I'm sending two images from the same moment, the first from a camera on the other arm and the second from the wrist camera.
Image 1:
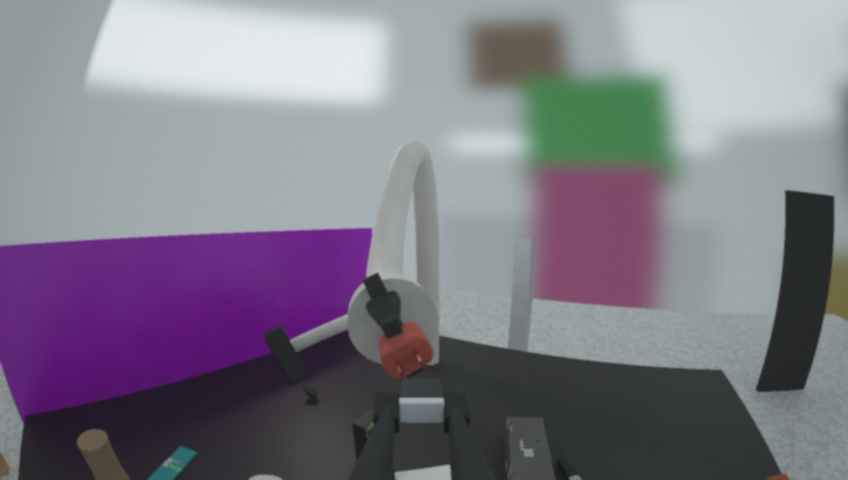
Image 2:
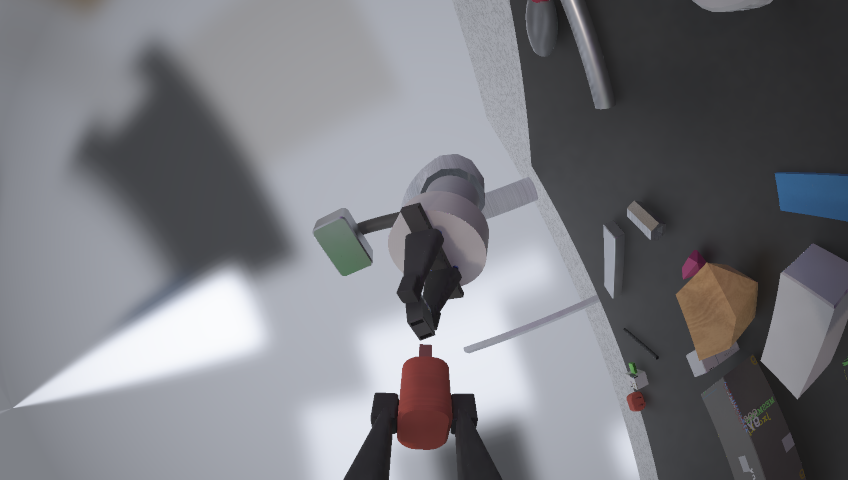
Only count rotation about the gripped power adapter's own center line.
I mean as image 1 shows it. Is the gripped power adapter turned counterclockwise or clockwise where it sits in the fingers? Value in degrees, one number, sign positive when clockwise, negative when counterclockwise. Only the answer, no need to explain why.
-4

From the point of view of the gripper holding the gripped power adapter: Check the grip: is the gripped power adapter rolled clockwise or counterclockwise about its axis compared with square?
clockwise

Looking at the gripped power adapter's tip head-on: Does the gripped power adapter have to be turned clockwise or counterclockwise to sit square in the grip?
clockwise

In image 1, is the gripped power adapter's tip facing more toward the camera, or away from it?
toward
